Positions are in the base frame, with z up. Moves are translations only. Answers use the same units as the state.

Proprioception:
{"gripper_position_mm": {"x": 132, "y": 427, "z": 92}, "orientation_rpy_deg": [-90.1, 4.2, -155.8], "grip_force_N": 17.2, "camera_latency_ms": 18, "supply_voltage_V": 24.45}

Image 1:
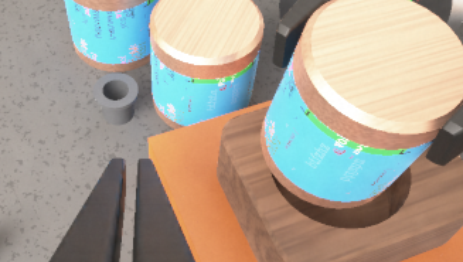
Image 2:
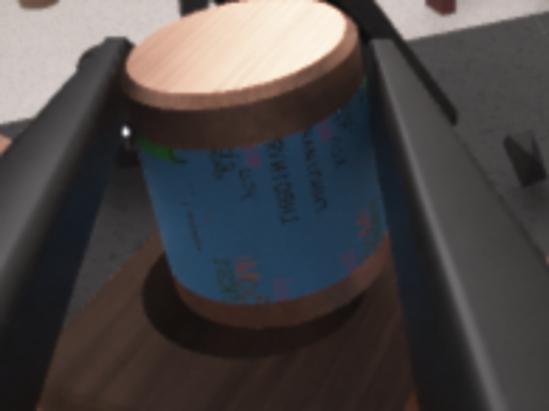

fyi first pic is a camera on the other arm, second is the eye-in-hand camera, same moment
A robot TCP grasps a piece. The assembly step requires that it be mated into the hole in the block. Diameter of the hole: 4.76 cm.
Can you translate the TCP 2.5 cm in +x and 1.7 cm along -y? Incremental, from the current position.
{"x": 25, "y": -17, "z": 0}
